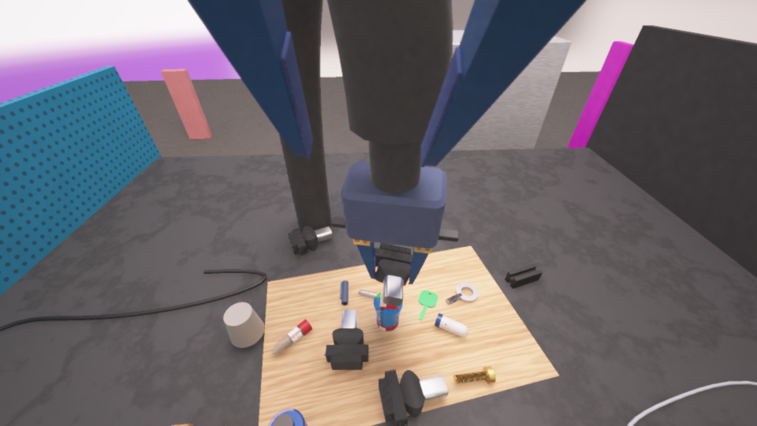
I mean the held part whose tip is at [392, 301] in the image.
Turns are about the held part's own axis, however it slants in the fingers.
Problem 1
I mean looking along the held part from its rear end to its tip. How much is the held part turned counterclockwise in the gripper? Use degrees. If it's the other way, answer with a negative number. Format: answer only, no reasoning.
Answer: 12.1
